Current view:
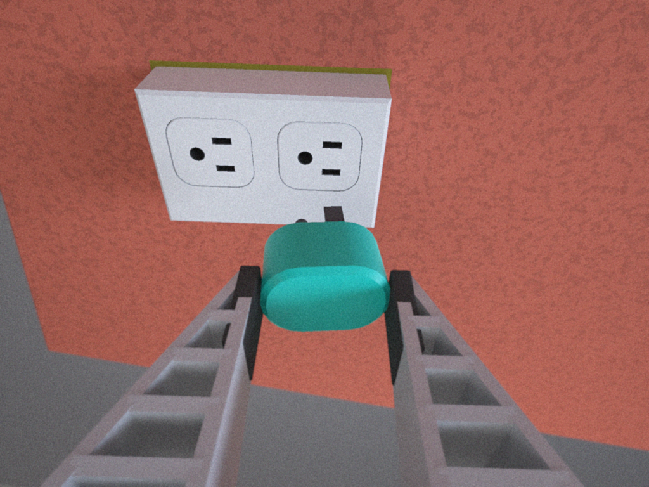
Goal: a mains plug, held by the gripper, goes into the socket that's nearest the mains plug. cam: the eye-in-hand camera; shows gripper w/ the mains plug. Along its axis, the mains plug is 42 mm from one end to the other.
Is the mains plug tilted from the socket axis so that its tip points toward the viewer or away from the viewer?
away
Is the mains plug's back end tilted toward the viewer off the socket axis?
yes
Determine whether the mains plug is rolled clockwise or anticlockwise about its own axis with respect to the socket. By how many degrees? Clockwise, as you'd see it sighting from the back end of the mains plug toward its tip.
0 degrees
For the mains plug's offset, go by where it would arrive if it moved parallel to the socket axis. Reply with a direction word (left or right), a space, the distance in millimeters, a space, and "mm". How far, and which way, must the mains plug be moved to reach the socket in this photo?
left 0.9 mm
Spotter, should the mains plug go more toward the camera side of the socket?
Yes
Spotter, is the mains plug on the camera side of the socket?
No
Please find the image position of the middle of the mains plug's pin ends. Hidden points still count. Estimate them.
(317, 223)
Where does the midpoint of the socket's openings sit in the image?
(319, 158)
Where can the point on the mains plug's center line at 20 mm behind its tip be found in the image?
(321, 256)
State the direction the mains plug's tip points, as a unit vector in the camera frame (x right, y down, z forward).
[-0.07, -0.57, 0.82]
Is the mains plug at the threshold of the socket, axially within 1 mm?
no
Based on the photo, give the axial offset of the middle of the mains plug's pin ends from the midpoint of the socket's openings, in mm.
35.6
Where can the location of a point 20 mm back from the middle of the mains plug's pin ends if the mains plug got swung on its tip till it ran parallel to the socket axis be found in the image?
(315, 261)
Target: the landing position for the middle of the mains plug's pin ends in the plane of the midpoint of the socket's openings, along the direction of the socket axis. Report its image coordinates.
(320, 170)
